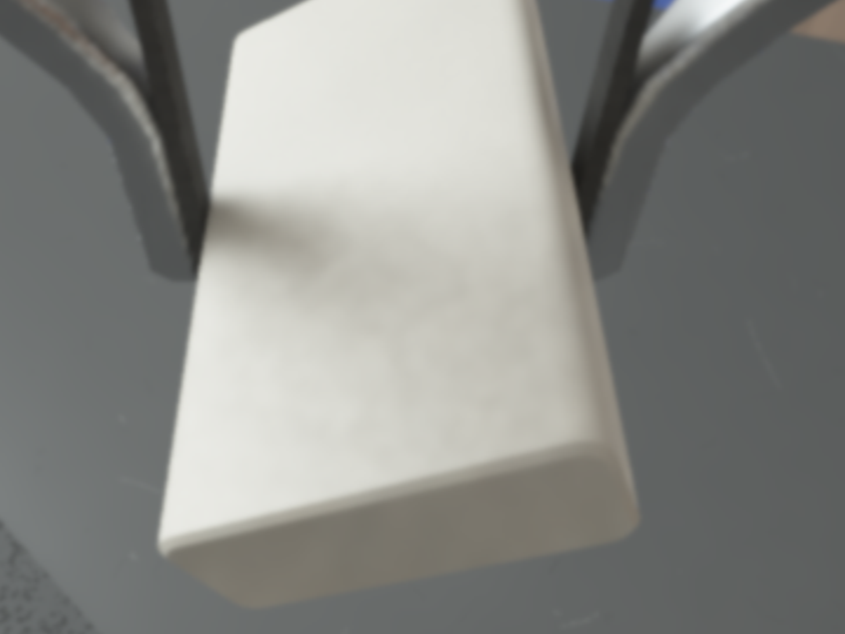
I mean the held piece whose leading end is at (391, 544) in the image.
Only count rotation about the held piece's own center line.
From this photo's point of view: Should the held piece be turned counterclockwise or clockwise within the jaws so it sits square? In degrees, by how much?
Clockwise, 25°
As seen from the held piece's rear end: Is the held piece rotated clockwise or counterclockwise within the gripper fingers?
Clockwise
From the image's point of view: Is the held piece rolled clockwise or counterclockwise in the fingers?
Counterclockwise
